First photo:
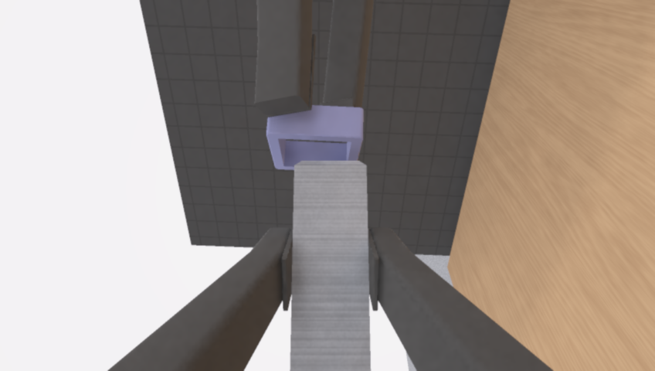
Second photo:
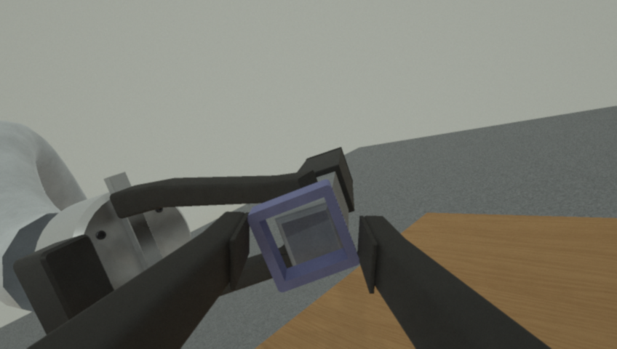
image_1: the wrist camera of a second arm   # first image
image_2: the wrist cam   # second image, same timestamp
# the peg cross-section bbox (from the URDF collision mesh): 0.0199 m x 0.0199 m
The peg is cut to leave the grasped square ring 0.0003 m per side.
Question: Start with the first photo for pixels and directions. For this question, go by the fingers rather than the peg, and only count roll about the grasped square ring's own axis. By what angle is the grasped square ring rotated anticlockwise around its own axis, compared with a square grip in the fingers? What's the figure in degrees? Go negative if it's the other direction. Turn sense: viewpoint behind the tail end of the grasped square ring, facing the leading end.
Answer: +23

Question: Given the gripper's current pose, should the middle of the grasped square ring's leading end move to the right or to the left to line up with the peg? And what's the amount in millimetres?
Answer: 4.7 mm right

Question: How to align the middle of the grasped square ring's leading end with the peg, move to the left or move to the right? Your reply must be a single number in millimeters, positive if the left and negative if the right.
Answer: -4.7

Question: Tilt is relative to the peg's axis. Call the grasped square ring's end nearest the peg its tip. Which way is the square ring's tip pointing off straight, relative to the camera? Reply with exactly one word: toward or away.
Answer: toward

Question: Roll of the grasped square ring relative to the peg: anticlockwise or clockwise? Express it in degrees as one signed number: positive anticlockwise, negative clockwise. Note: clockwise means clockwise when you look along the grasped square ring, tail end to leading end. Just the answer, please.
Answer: +2

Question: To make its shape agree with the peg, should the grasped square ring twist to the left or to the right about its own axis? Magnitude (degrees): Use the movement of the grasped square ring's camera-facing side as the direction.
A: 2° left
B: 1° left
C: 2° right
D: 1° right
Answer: A

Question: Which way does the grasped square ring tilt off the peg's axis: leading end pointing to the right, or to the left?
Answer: Left

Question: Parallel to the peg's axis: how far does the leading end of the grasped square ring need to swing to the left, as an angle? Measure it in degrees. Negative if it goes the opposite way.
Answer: -2

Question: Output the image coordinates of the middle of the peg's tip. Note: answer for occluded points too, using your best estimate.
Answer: (330, 168)

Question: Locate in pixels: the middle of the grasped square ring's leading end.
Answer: (314, 155)

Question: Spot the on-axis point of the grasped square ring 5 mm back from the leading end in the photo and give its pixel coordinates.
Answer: (315, 140)

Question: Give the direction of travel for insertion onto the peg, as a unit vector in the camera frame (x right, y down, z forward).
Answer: [0.00, 0.97, -0.23]

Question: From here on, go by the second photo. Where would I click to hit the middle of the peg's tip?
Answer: (311, 238)

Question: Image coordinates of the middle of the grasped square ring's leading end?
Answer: (304, 230)

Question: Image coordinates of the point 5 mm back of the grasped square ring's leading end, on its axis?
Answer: (304, 235)

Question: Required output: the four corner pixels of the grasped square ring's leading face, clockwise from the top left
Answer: (250, 207), (328, 177), (357, 252), (281, 279)

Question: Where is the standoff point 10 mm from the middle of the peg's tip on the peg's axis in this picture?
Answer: (308, 249)

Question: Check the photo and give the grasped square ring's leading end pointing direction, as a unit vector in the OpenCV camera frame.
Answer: [-0.01, -0.19, 0.98]

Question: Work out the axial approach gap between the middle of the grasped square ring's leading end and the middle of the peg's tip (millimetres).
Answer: 4.2

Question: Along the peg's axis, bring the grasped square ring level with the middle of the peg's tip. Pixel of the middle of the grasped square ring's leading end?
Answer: (305, 226)

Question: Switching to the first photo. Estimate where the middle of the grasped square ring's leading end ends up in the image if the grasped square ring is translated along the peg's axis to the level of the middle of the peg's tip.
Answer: (314, 168)

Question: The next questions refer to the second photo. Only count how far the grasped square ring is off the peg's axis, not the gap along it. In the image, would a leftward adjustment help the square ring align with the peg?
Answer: No

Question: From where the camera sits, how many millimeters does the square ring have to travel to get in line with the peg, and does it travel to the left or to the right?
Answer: 2.9 mm, to the right
